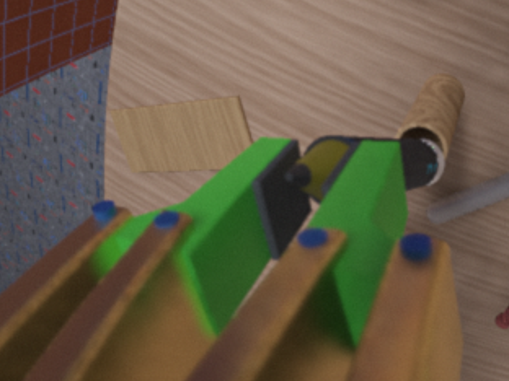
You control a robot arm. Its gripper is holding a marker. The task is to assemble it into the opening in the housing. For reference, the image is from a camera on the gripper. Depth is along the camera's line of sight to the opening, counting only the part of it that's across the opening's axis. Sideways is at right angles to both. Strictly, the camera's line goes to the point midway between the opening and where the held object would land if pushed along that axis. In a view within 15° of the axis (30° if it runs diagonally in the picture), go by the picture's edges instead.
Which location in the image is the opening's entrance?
[420, 147]
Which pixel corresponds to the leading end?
[422, 162]
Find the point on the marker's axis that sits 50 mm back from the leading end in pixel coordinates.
[373, 168]
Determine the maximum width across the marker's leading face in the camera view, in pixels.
41 px
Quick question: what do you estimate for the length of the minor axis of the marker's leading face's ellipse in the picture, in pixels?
39 px
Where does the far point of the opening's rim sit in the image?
[413, 166]
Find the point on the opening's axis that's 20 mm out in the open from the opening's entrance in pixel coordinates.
[409, 174]
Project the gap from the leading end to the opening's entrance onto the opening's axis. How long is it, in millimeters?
8 mm
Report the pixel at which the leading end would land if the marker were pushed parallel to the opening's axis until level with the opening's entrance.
[426, 152]
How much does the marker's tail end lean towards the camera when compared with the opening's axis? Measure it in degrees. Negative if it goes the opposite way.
22
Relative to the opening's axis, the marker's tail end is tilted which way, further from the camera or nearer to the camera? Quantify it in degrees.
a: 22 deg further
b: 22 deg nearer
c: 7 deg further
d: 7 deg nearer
b
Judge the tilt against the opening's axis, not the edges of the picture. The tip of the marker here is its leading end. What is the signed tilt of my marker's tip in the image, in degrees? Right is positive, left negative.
14°
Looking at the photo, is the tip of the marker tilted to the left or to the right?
To the right.
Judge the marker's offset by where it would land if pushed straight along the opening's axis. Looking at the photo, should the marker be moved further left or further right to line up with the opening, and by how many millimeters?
Further left, 3 mm
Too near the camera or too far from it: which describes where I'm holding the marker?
Too far from it.
